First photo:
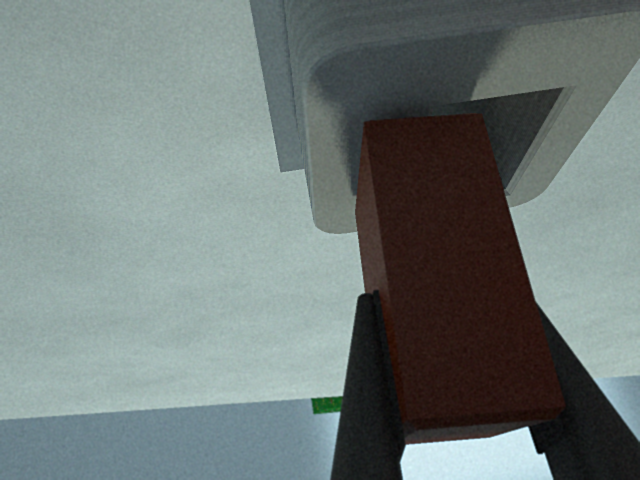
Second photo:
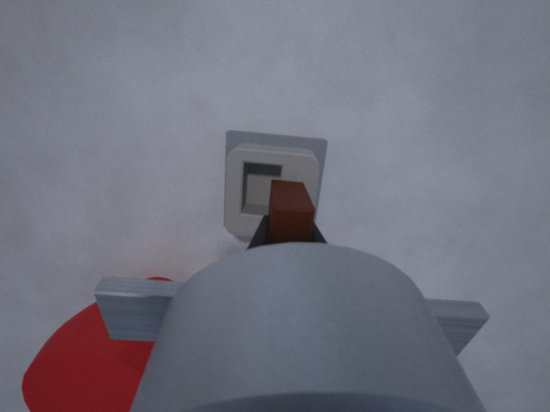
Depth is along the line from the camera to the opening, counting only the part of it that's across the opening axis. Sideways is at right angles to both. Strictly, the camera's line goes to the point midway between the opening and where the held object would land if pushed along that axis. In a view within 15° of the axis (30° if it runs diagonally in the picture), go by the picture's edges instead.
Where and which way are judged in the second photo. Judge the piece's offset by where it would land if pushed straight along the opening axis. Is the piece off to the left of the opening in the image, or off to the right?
It's off to the right.

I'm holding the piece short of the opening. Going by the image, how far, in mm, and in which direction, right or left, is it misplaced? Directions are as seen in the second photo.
13.4 mm, right

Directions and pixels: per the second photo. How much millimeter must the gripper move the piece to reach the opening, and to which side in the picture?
13.4 mm to the left

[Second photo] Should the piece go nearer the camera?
Yes

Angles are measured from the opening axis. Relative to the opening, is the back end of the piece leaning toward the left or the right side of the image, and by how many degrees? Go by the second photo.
Toward the right side, 5 degrees
